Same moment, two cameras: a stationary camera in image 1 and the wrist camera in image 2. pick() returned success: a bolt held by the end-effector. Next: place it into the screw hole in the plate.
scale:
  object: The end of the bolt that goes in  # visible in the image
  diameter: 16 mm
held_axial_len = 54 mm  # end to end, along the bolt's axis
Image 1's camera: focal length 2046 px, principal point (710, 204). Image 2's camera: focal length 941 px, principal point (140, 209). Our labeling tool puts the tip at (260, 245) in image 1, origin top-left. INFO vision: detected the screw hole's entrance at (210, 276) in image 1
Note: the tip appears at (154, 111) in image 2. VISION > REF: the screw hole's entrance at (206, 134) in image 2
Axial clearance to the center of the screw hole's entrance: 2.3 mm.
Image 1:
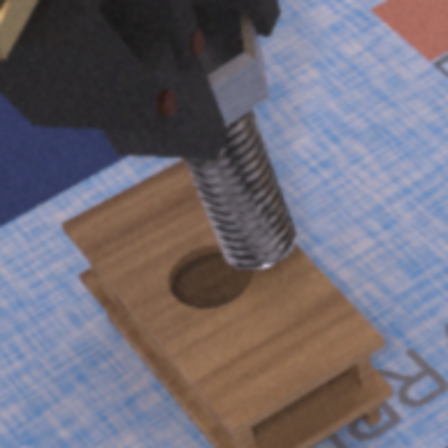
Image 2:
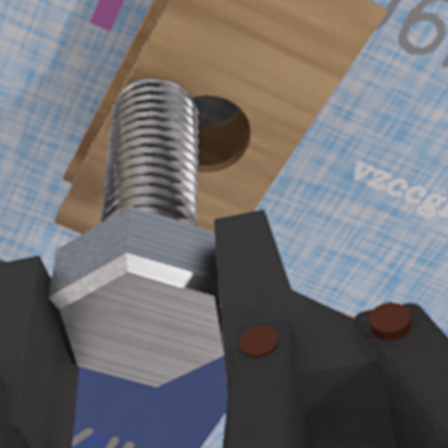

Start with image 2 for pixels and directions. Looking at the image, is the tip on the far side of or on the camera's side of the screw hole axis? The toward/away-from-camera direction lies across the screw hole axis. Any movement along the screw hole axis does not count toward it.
camera's side
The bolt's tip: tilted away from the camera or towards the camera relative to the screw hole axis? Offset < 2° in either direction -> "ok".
towards
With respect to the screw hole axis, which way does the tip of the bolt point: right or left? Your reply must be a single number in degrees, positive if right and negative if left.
0
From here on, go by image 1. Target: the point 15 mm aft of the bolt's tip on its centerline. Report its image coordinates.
(241, 193)
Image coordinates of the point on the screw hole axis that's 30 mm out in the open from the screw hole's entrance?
(183, 177)
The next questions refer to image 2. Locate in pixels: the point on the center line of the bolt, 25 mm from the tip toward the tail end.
(150, 199)
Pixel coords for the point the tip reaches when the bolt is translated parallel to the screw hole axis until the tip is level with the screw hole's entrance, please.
(155, 105)
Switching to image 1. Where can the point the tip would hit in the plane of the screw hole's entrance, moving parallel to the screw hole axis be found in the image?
(262, 252)
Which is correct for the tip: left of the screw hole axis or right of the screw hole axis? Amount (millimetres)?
11.3 mm right
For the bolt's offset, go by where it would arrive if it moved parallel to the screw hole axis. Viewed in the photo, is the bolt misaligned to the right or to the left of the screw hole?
Right
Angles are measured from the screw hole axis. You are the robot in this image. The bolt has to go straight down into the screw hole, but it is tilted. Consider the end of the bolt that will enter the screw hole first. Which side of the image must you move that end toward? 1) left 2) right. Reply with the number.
1
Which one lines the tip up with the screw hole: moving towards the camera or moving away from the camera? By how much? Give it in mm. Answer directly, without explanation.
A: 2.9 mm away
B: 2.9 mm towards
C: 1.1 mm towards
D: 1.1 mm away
B
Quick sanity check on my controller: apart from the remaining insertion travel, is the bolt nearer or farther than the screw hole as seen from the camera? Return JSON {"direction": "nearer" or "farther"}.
{"direction": "farther"}
